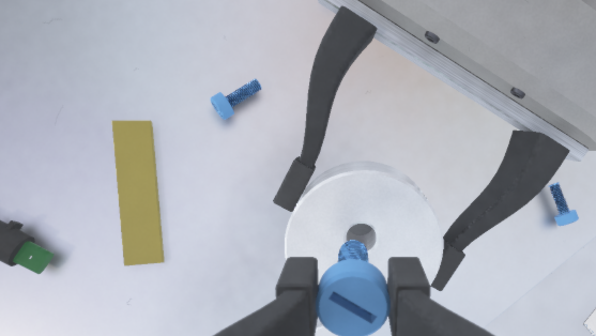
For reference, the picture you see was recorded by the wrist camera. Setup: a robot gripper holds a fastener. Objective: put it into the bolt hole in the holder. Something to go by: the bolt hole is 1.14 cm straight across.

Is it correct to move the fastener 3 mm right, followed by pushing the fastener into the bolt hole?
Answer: Yes. It's already straight, so go ahead.
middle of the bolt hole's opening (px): (361, 238)
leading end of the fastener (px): (353, 253)
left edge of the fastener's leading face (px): (339, 253)
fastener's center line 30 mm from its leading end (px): (353, 291)
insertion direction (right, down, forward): [0.00, -0.35, 0.94]
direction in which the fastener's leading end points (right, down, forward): [0.01, -0.35, 0.94]
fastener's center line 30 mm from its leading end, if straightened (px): (353, 292)
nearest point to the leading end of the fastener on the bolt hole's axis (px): (362, 253)
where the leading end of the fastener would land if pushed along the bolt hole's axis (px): (353, 238)
